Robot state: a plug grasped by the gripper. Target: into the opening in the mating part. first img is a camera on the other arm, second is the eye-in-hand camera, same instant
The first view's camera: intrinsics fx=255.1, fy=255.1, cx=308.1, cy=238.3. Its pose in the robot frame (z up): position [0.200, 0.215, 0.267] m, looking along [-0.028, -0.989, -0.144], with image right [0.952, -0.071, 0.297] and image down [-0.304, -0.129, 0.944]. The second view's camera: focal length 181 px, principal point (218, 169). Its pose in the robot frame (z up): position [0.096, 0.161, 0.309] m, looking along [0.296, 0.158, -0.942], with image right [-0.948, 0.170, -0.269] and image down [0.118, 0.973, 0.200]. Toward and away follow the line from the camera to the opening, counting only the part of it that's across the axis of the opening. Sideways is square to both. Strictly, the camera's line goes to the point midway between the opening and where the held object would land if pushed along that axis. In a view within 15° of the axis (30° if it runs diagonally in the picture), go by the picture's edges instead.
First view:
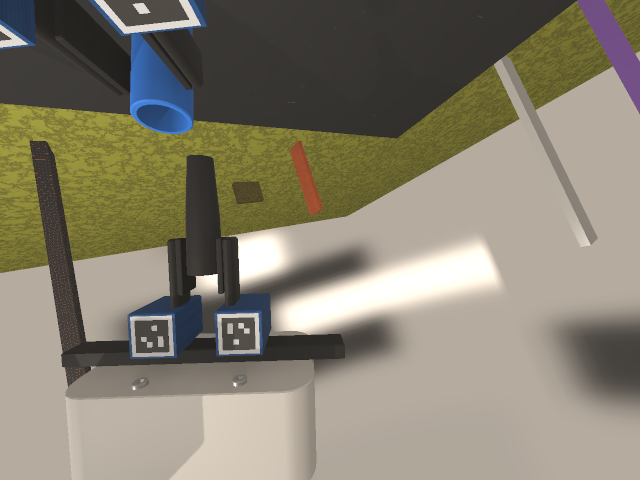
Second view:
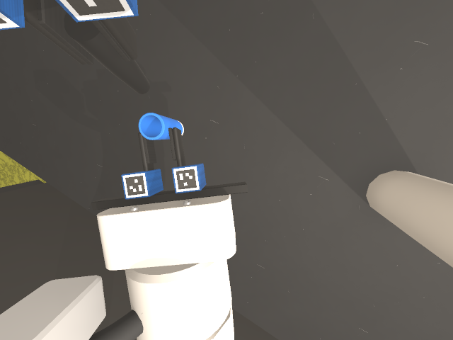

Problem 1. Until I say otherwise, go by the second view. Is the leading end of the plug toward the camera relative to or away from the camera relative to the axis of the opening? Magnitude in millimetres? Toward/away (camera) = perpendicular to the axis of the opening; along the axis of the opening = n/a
away, 11.4 mm

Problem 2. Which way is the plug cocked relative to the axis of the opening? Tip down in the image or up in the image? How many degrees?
down, 11.5 deg

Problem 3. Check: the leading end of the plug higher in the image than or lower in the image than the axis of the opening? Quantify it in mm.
higher, 20.9 mm
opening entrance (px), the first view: (163, 119)
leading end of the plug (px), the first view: (200, 158)
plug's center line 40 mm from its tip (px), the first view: (204, 258)
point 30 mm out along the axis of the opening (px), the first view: (163, 215)
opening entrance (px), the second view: (151, 126)
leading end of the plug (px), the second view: (141, 86)
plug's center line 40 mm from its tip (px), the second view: (95, 34)
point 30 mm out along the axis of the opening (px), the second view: (124, 122)
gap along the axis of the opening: 1.1 mm
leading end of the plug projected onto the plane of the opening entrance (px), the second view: (142, 86)
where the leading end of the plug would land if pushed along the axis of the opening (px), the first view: (200, 155)

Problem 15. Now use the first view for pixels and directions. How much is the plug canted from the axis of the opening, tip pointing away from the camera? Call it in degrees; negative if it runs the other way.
-11.5
